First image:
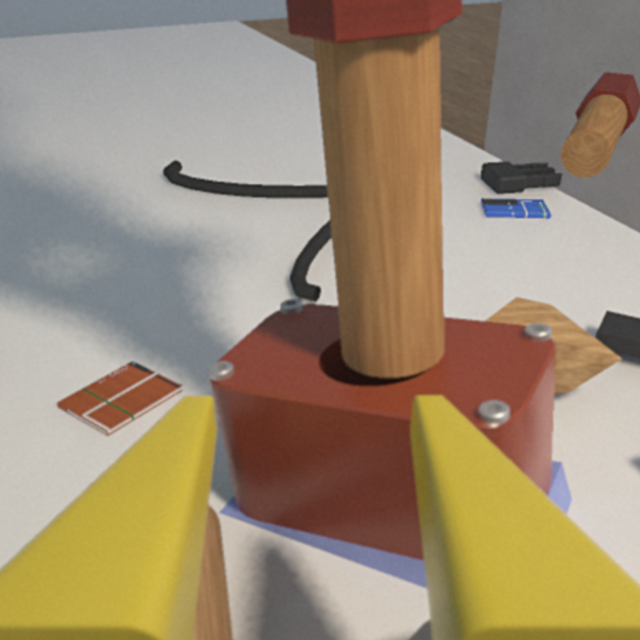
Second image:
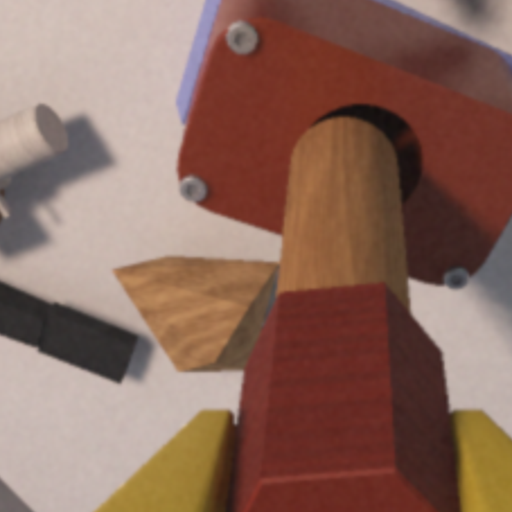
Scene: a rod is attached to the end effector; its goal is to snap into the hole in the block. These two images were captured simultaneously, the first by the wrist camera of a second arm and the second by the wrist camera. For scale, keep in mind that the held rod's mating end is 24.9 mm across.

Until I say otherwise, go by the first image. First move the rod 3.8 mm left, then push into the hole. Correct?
Yes. It's already straight, so go ahead.
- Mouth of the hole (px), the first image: (377, 356)
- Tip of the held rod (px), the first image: (393, 350)
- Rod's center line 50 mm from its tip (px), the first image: (382, 146)
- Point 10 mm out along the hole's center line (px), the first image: (374, 319)
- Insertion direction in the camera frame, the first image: [0.12, 0.85, 0.51]
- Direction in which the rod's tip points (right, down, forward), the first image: [0.10, 0.84, 0.54]
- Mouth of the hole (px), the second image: (360, 164)
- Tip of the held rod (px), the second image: (343, 169)
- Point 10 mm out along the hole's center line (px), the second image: (361, 185)
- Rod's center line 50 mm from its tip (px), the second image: (343, 284)
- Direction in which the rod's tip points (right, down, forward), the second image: [0.00, -0.64, 0.77]
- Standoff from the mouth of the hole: 0.9 mm
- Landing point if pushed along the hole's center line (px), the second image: (343, 167)
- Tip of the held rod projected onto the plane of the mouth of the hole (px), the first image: (393, 353)
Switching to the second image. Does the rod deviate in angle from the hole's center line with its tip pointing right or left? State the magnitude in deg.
Right, 1 degree
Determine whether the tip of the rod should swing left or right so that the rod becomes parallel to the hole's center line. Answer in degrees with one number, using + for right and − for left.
-1
